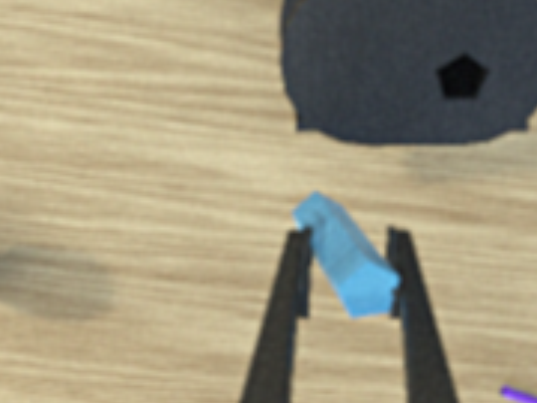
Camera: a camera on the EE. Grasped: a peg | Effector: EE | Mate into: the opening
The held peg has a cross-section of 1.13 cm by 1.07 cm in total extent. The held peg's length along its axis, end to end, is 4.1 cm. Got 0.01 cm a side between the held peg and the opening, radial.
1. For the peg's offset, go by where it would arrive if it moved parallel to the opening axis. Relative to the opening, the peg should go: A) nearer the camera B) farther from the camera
A

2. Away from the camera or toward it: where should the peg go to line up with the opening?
Toward it

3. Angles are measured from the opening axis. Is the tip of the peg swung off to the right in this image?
No.

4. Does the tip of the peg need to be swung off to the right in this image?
Yes.

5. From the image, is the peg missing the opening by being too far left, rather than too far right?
Yes

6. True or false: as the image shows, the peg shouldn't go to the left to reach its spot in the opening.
True

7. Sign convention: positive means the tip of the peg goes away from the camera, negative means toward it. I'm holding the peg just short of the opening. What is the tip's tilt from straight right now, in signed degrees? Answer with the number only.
12.1
